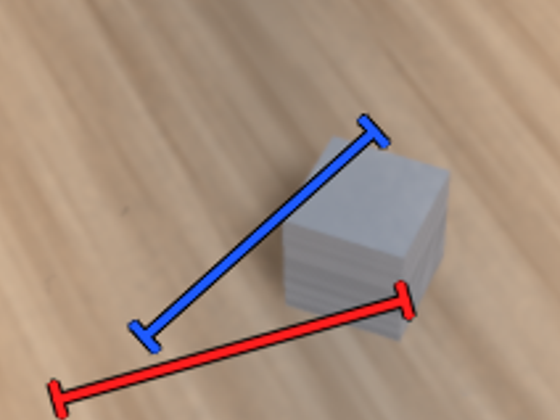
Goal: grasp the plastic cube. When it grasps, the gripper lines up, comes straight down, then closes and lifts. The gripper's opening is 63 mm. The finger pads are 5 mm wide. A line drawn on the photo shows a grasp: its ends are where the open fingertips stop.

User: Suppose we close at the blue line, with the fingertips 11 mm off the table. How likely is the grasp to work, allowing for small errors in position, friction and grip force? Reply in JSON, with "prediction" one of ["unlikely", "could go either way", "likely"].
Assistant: {"prediction": "unlikely"}
